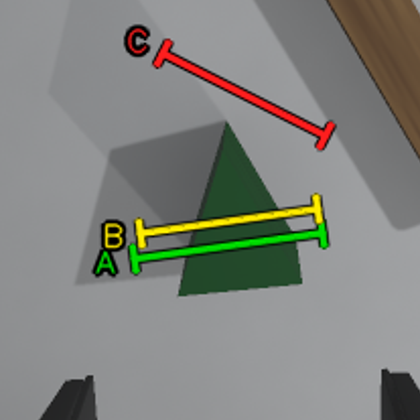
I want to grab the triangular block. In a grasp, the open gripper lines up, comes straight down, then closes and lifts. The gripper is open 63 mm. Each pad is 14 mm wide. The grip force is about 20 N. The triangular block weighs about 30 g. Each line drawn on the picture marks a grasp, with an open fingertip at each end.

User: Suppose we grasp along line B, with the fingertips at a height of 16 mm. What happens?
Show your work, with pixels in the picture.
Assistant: Open fingertips: [140, 233] and [317, 208]
Way in: clear.
The fingers overlap it by 17 mm from their tips.
Width at the pads: 32 mm
Once gripped, the pads press on it about 25° from head-on.
Weight: about 30 g
Center of mass: [235, 222], 1 mm horizontally from the middle of where it's gripped
The pads can hold that.
Answer: It's held firmly, and lifts cleanly.
